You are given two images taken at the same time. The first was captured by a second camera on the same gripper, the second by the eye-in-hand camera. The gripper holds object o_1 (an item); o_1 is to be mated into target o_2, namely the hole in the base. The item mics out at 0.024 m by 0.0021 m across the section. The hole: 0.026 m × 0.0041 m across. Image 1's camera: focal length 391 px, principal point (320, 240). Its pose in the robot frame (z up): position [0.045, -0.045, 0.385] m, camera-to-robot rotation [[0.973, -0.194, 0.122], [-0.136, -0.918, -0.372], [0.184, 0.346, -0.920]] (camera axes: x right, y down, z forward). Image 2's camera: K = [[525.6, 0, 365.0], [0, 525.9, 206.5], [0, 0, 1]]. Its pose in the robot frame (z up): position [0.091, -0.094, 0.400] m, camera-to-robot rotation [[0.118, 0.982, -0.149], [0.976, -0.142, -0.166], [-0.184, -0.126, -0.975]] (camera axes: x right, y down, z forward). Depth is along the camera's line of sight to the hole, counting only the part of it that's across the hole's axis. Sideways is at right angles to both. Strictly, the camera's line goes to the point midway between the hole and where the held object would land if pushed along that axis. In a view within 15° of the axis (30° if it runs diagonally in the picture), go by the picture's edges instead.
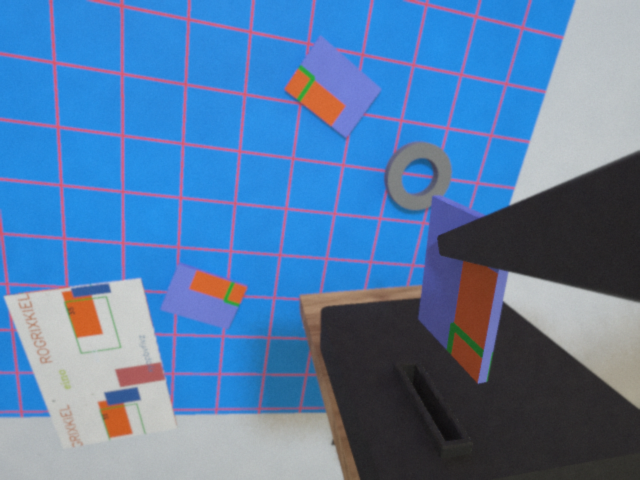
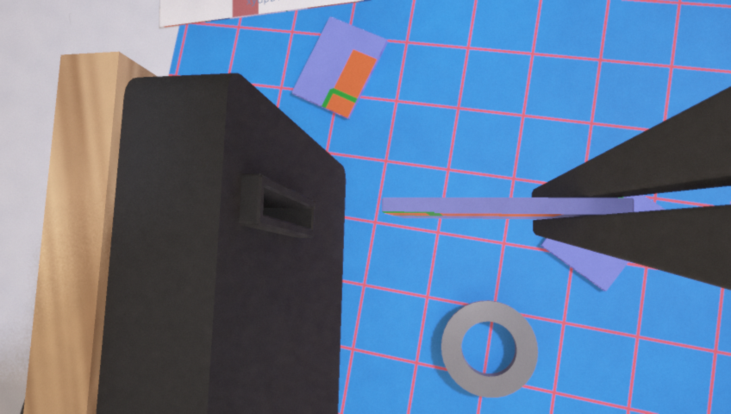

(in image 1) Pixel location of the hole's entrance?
(428, 397)
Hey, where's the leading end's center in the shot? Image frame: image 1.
(448, 347)
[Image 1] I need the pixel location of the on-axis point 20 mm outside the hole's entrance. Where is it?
(437, 329)
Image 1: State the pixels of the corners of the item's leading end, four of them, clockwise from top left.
(418, 319), (425, 318), (486, 382), (477, 384)
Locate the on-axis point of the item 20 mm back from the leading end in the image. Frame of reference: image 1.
(460, 265)
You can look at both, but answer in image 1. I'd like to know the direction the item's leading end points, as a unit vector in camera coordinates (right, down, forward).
[-0.01, 0.94, 0.35]
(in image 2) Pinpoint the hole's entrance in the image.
(292, 210)
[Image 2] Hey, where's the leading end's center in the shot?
(393, 209)
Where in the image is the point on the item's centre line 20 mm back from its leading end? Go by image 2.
(524, 210)
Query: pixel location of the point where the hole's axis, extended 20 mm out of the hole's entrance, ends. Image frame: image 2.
(406, 211)
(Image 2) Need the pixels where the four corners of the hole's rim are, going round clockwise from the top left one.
(265, 187), (313, 208), (312, 228), (263, 214)
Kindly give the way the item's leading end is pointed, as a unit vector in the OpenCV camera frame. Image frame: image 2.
[-0.98, -0.01, 0.19]
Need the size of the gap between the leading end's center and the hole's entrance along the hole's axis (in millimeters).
19
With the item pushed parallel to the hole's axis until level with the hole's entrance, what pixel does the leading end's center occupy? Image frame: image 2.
(282, 208)
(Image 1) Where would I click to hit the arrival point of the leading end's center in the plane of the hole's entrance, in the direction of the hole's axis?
(438, 412)
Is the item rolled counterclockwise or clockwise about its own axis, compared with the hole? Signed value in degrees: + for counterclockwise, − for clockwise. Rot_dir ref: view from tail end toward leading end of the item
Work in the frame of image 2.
+4
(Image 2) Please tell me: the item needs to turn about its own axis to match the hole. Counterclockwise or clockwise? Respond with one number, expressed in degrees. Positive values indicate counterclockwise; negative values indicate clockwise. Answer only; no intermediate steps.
-4
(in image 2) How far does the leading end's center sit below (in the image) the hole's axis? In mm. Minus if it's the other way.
0
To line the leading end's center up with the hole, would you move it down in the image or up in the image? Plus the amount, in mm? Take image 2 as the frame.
0 mm
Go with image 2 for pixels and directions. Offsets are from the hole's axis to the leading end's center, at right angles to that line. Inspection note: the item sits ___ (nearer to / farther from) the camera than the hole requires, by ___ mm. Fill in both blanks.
Nearer to, 5 mm
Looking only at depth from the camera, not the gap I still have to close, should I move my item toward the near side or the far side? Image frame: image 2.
Toward the far side.
